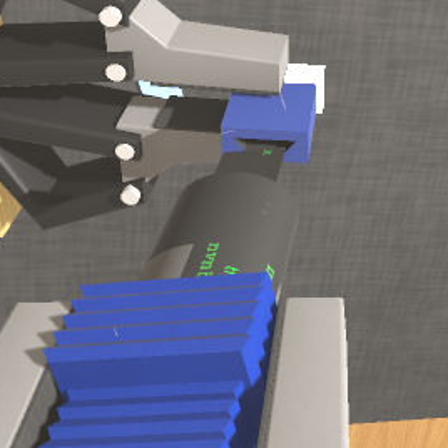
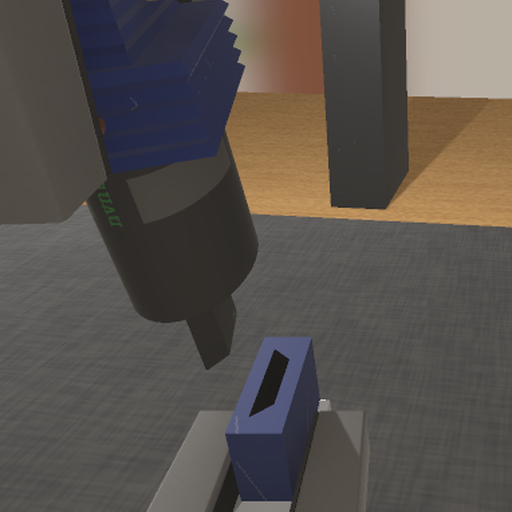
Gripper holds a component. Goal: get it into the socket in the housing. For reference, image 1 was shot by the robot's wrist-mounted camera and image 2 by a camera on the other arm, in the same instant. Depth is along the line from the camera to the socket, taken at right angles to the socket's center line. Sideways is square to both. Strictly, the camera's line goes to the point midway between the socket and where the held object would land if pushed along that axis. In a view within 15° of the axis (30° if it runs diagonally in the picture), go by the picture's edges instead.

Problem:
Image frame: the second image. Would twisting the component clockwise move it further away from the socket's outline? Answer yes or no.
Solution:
No
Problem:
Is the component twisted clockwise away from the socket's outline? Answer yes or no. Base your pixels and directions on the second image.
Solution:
No
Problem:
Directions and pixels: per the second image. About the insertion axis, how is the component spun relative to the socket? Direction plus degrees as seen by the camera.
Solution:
CCW 12°
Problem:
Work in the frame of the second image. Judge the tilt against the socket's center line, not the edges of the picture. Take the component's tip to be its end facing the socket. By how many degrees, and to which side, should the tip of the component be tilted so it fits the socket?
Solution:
5° to the left
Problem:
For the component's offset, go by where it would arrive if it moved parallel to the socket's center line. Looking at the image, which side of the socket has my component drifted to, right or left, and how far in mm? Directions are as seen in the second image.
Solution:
Left, 6 mm
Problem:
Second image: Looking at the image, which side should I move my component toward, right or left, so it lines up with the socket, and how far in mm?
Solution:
Right, 6 mm
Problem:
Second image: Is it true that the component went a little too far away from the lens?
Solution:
Yes
